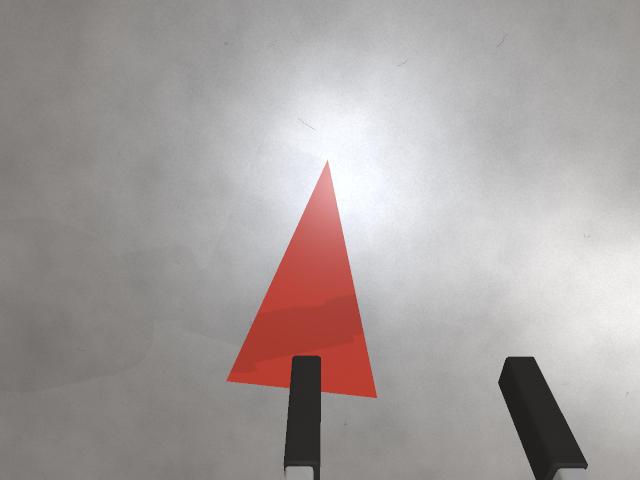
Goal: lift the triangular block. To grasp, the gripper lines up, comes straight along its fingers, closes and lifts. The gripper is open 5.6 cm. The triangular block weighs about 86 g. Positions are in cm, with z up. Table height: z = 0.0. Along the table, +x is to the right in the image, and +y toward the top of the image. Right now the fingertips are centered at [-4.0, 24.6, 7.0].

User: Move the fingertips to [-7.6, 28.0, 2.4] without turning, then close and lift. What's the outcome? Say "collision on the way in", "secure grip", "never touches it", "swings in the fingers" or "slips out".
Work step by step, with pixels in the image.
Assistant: Open fingertips: [233, 238] and [372, 238]
Their height above the table: 2.4 cm
Way in: clear.
The fingers overlap it by 1.4 cm from their tips.
Width at the pads: 2.7 cm
Once gripped, the pads press on it about 20° from head-on.
Weight: about 86 g
Center of mass: [311, 303]
The pads can hold that.
Answer: secure grip
